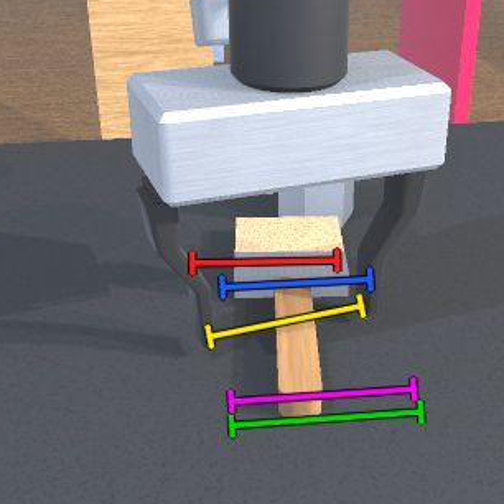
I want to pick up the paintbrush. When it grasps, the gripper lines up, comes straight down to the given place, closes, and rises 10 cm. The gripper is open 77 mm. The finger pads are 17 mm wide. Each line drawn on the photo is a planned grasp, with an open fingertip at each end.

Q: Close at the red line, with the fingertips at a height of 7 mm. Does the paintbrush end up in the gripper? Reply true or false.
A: false
